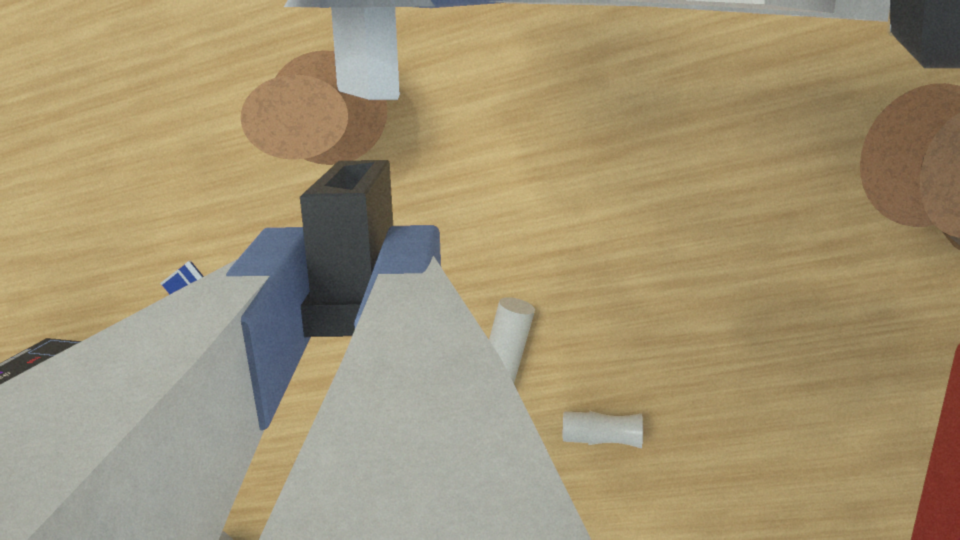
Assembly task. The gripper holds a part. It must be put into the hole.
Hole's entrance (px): [349, 174]
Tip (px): [363, 94]
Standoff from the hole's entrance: 12.3 mm
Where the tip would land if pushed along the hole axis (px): [367, 148]
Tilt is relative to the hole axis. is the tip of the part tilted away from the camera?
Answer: yes
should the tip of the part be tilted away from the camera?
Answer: no
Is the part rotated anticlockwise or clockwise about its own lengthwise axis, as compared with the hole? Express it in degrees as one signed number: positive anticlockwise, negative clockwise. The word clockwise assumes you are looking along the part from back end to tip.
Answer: 32
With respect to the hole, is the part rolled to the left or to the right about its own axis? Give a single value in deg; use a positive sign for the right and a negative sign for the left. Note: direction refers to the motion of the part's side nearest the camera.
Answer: 32
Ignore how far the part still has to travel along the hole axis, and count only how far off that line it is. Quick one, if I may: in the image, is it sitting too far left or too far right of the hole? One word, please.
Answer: right
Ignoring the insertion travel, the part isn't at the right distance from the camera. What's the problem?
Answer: It's too far from the camera.
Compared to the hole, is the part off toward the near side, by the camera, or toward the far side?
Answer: Toward the far side, 30.1 mm.
